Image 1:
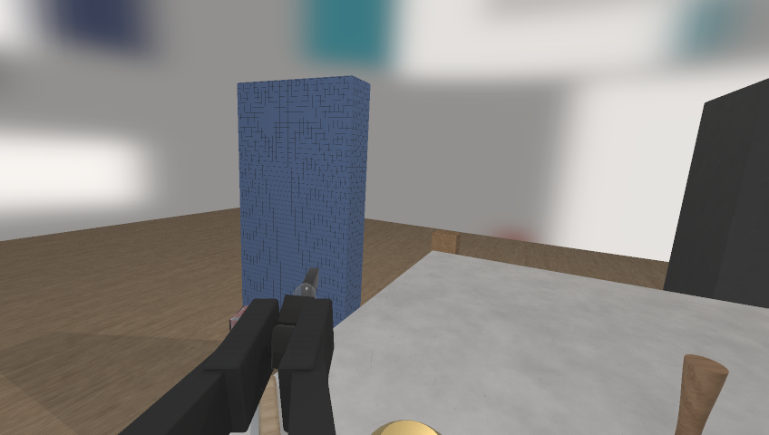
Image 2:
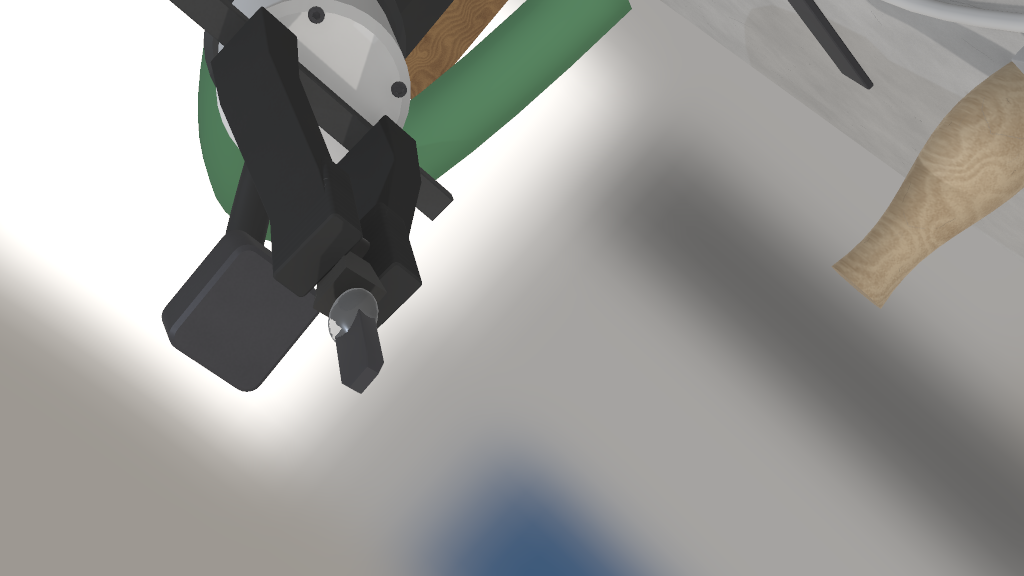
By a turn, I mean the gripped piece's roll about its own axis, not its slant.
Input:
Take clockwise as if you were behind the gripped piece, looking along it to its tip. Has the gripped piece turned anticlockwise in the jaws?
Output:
No
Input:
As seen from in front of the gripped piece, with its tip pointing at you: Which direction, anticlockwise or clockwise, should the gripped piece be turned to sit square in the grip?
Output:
Clockwise
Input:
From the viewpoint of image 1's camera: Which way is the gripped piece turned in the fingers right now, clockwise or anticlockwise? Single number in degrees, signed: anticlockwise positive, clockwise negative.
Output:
-6
